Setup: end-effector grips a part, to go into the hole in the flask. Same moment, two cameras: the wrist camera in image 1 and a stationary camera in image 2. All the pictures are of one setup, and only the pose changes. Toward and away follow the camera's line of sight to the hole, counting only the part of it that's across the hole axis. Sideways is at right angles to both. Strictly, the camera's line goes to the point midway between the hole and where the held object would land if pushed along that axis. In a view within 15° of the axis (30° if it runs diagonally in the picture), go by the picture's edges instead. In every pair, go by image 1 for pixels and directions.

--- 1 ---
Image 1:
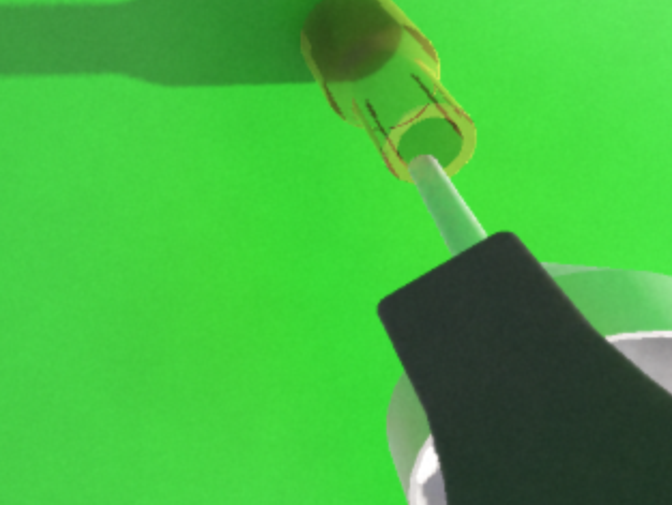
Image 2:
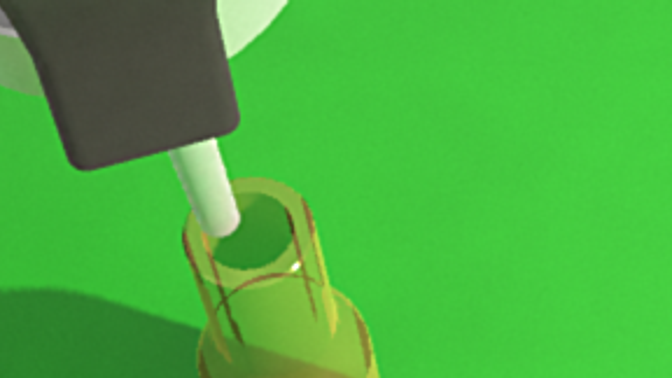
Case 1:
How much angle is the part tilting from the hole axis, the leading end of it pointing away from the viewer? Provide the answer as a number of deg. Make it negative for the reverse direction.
-1

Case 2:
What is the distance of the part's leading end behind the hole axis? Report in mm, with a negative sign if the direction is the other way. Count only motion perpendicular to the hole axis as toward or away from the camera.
0

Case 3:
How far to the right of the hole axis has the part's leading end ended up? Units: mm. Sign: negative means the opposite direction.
-3

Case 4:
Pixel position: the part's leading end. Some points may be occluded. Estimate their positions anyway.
[422, 166]

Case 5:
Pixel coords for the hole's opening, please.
[429, 145]

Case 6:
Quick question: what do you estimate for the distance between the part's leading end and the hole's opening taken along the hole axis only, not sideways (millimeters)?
4

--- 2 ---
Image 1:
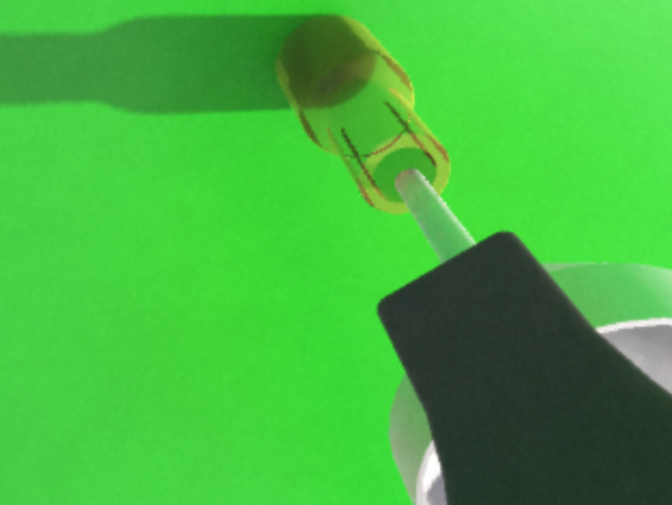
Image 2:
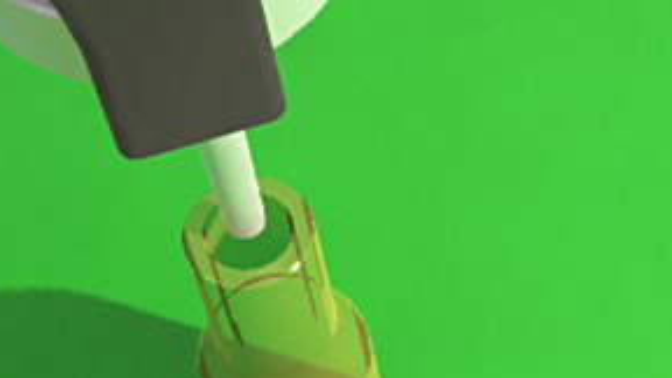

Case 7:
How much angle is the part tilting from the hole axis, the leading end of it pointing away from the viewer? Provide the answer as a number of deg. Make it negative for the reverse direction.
0

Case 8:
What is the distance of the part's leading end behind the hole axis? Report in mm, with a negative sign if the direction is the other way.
0

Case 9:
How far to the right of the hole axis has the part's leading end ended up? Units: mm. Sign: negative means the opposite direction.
0

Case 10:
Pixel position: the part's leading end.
[408, 181]

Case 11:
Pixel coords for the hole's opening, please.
[404, 175]

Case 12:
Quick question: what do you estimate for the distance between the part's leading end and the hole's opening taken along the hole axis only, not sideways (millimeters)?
2
